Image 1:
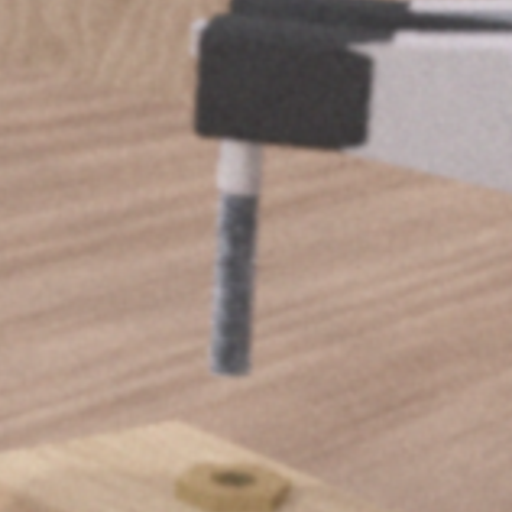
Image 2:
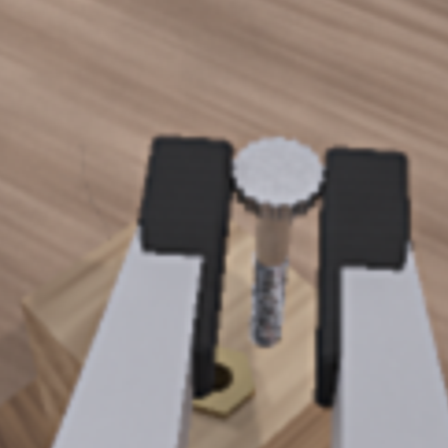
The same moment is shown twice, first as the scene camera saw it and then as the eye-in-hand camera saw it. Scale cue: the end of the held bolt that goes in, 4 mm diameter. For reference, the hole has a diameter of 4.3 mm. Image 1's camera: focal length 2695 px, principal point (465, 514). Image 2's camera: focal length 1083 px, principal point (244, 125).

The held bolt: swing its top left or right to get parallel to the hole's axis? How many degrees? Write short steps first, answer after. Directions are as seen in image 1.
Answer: Lower end at (229, 372)
20 mm back along its center line: (241, 154)
If it were straight, that would be at (243, 154)
The difference has a component of 2.1 px left
At about 11.43 px/mm, that's 2.1 / 11.43 = 0.2 mm
Its top leans asin(0.2 / 20) = 1° that way, so its lower end points right
Answer: right, 1°
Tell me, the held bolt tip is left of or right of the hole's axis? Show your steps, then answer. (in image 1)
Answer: Lower end at (229, 372), hole at (234, 479)
Gap along the axis ≈ 8.0 mm
Pushed straight in, it lands at (224, 457)
Its miss has a component of 11.1 px left
Scale that way ≈ 11.13 px/mm
Offset = 11.1 / 11.13 = 1.0 mm
Answer: left
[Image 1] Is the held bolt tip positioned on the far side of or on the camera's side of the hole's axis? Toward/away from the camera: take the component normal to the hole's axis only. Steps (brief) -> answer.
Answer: Image 1: lower end at (229, 372), hole at (234, 479)
Image 2: lower end at (265, 335), hole at (216, 377)
Let g be the gap along the axis, d the offset away from image 1's camera, and s the offset to the right in image 1
s ≈ -1.0 mm
In image 1 it looks 9.5 mm out along the axis: 0.95 g + 0.32 d = 9.5
In image 2 it looks 6.1 mm across the axis (right is positive): 1.0 d + 0.03 s = 6.1
Solving: g = 7.9 mm, d = 6.1 mm
Answer: far side
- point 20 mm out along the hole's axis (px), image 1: (248, 260)
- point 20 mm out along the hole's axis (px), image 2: (217, 287)
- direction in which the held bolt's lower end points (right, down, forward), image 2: [-0.03, 0.70, 0.72]
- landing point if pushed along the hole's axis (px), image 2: (263, 369)
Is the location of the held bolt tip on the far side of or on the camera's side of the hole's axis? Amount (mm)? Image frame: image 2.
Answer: far side, 1.4 mm
